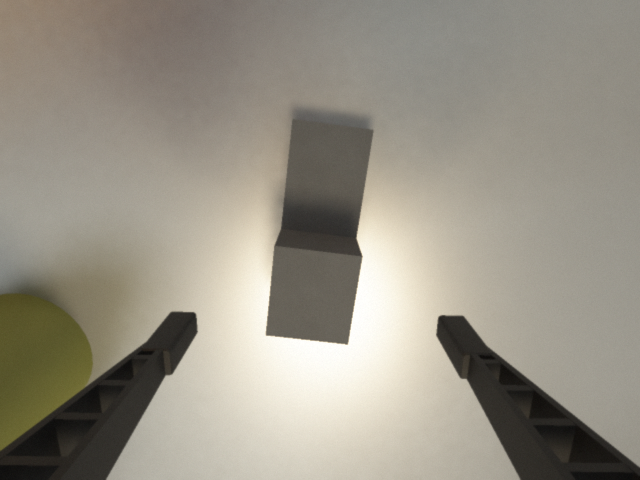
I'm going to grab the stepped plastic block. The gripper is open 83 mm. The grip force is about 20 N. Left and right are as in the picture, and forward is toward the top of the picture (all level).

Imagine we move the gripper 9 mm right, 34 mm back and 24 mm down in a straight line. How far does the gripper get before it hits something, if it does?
All the way
